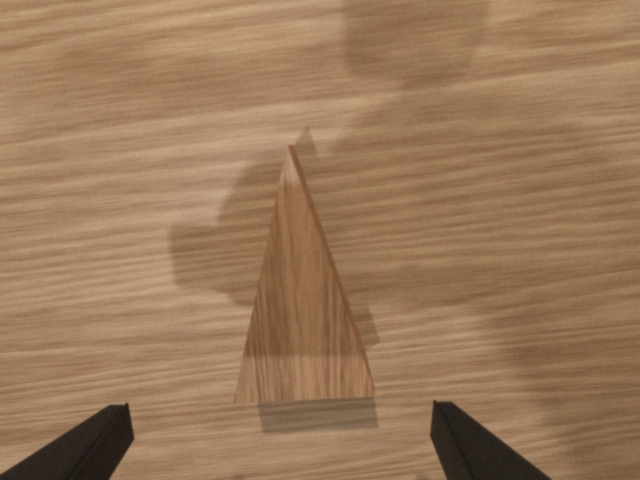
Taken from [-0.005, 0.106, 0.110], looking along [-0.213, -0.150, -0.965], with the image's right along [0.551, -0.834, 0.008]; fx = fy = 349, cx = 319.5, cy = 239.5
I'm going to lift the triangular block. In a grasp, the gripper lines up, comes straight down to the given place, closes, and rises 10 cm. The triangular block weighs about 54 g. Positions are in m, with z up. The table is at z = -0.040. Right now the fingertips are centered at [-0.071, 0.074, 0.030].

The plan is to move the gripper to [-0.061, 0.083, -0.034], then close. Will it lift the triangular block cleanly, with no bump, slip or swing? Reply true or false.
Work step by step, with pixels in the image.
Open fingertips: [197, 285] and [383, 284]
Their height above the table: 0.006 m
Way in: clear.
The fingers overlap it by 0.026 m from their tips.
Width at the pads: 0.037 m
Once gripped, the pads press on it about 15° from head-on.
Weight: about 54 g
Center of mass: [301, 307], 0.006 m horizontally from the middle of where it's gripped
The pads can hold that.
Answer: true

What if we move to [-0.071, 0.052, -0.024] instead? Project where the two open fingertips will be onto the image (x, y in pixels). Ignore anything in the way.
[242, 348] and [431, 346]

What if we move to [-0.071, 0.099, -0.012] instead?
[129, 307] and [345, 305]

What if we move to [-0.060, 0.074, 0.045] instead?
[118, 438] and [480, 434]

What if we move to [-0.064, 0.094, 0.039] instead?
[48, 388] and [394, 385]

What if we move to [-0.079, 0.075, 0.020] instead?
[133, 412] and [401, 409]

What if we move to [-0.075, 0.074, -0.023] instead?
[192, 330] and [385, 329]
